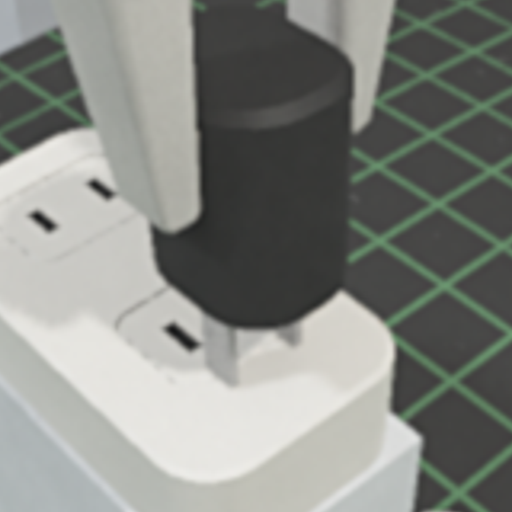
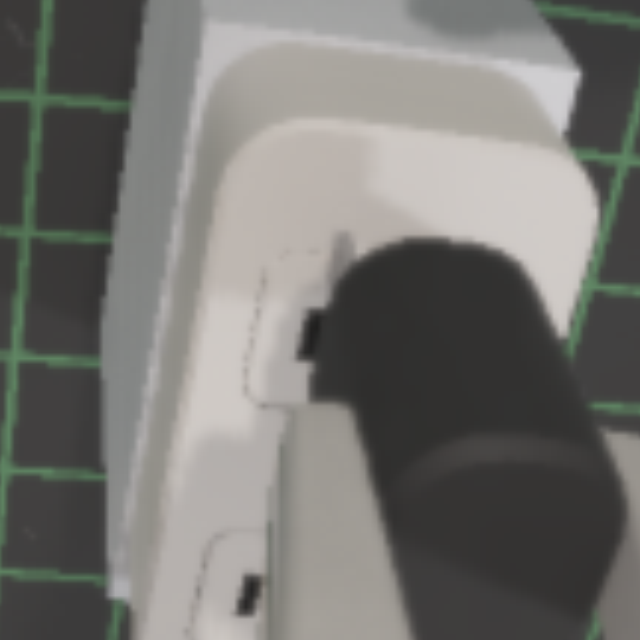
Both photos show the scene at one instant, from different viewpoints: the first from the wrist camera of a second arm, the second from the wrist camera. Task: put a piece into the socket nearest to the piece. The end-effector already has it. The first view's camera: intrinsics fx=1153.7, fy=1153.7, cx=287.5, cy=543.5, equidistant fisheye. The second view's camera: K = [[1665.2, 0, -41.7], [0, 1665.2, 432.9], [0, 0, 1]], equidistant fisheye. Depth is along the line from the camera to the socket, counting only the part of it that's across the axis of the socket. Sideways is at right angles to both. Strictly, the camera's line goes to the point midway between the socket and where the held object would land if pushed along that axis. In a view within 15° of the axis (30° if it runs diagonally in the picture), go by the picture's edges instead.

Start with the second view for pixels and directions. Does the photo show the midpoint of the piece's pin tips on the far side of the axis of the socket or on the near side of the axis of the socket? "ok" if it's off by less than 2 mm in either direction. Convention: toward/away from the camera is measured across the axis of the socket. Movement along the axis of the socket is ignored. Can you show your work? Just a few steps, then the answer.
The second view: tip at [392, 259], socket at [364, 340]
The first view: tip at [254, 356], socket at [212, 317]
Let g be the gap along the axis, d the offset away from the second view's camera, and s the offset to the right in the second view
s ≈ 5.8 mm
In the second view it looks -7.9 mm out along the axis: 0.56 g + 0.83 d - 0.02 s = -7.9
In the first view it looks 5.8 mm across the axis (right is positive): -0.89 d - 0.45 s = 5.8
Solving: g = 0.1 mm, d = -9.4 mm
So: Near side

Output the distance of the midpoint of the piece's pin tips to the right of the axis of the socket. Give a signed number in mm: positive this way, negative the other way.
5.8

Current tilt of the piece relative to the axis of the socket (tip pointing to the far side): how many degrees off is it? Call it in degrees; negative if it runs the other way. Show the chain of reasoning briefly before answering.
Tip at [392, 259]
50 mm back along its center line: [482, 542]
If it were straight, that would be at [482, 542]
The difference has a component of 0.0 px to the near side
At about 8.46 px/mm, that's 0.0 / 8.46 = 0.0 mm
Its rear end leans asin(0.0 / 50) = 0° that way
So: 0

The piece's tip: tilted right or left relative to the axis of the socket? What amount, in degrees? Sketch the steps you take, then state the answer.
Tip at [392, 259]
50 mm back along its center line: [482, 542]
If it were straight, that would be at [482, 542]
The difference has a component of 0.0 px left
At about 11.2 px/mm, that's 0.0 / 11.2 = 0.0 mm
Its rear end leans asin(0.0 / 50) = 0° that way
So: 0°
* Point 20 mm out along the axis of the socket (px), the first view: [205, 222]
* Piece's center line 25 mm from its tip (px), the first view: [248, 234]
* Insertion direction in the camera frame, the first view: [0.01, 0.56, 0.83]
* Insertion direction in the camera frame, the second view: [0.05, -0.58, 0.81]
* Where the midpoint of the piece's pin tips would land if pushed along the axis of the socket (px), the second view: [391, 259]
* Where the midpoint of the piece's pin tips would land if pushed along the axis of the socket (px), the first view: [254, 357]
